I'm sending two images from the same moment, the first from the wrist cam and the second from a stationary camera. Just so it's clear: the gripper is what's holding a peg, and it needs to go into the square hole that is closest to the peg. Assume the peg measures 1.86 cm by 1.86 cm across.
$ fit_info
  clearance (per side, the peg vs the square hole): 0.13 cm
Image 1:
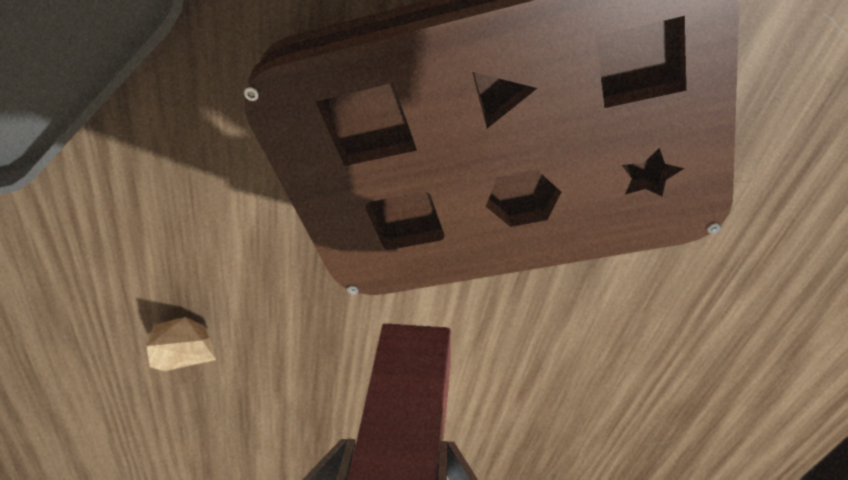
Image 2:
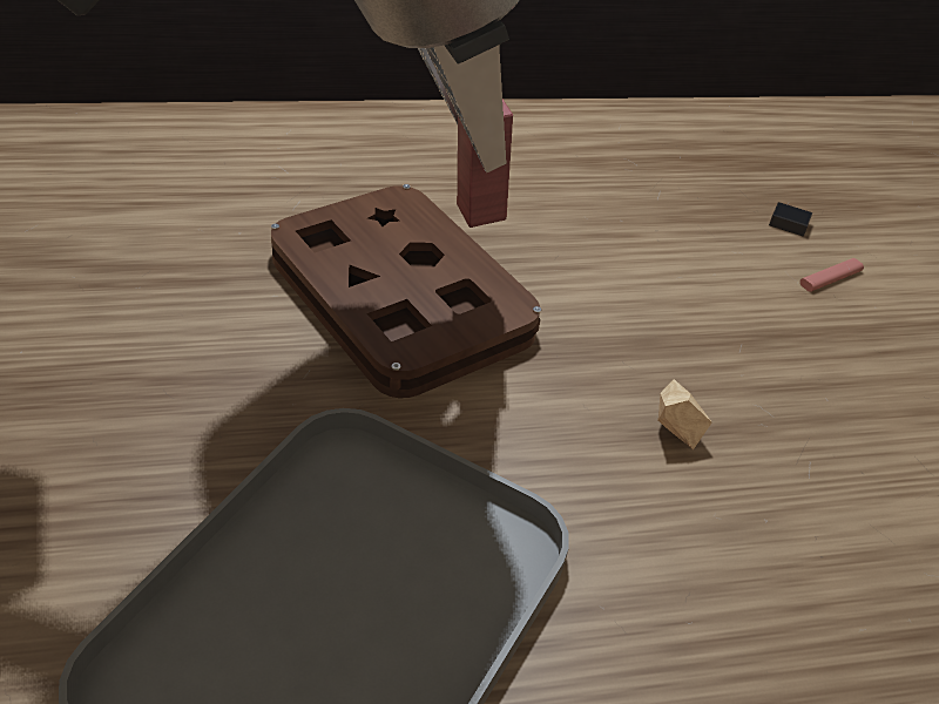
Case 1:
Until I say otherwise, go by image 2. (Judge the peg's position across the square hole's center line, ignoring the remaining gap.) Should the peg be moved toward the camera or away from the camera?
toward the camera
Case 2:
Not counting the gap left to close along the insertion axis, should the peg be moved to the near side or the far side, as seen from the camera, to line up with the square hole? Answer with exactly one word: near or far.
near
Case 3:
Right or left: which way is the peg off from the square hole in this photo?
It's off to the right.
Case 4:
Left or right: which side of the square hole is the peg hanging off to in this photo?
right
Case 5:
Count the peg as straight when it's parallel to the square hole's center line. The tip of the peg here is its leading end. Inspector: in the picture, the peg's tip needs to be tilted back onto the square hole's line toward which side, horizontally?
Left
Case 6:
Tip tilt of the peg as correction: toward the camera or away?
As correction, the tip should be tilted 5° toward the camera.
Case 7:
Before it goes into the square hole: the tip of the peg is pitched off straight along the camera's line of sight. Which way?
Away from the lens
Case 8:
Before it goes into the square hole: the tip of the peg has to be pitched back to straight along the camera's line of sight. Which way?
Toward the lens
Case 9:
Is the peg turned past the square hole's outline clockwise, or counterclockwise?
clockwise
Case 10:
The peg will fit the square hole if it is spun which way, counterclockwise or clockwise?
counterclockwise
